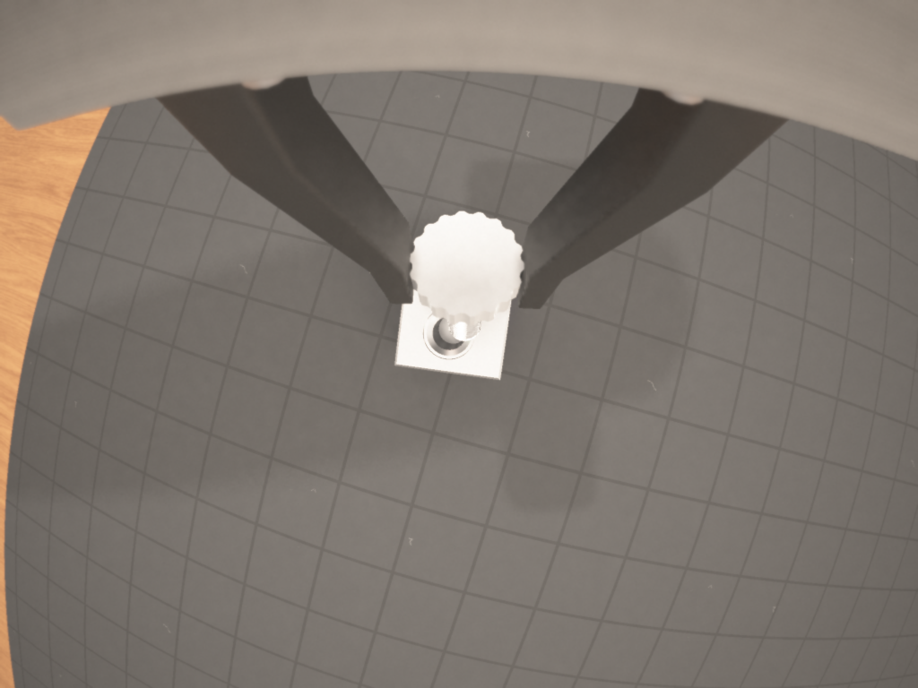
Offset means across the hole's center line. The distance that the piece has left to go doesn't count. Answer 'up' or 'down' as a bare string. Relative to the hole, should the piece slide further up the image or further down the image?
down
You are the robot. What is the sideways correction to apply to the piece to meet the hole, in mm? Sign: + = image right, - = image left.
-5.6 mm
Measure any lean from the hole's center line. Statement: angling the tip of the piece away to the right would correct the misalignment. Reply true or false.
true
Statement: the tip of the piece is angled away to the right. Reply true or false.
false
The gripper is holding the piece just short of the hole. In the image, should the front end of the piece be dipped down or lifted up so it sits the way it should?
up
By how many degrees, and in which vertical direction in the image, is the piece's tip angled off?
19° down
